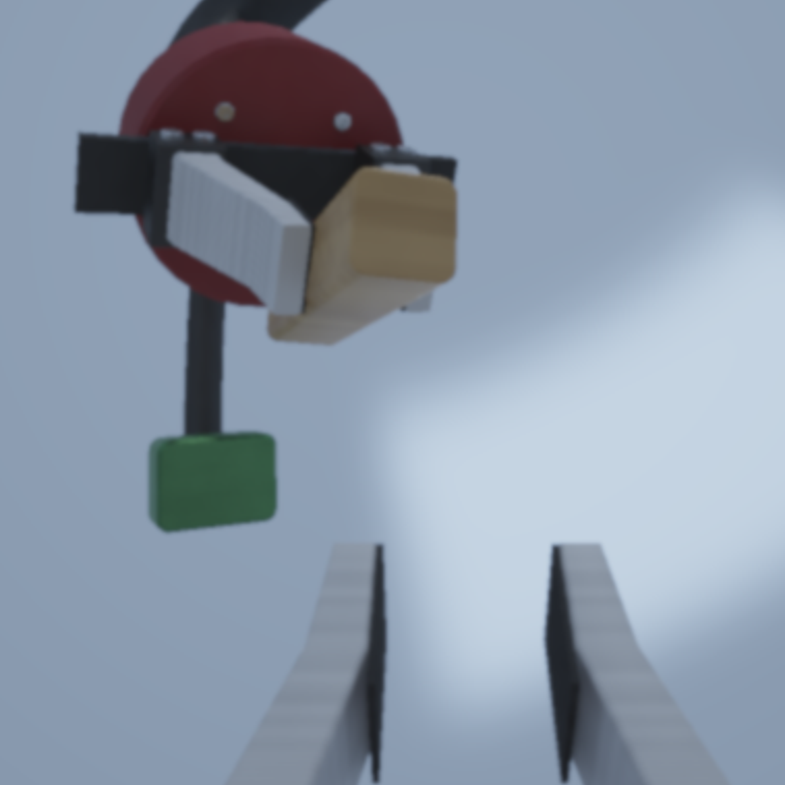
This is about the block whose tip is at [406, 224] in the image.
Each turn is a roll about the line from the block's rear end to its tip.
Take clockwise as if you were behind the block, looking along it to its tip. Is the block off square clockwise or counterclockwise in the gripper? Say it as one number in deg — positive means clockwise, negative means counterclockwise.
-7

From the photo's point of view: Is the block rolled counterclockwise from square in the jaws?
no

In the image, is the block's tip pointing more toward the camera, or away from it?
toward

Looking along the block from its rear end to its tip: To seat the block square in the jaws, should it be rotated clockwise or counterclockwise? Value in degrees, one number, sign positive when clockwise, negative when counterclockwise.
7

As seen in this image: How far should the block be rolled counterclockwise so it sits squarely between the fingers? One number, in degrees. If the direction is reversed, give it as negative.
7
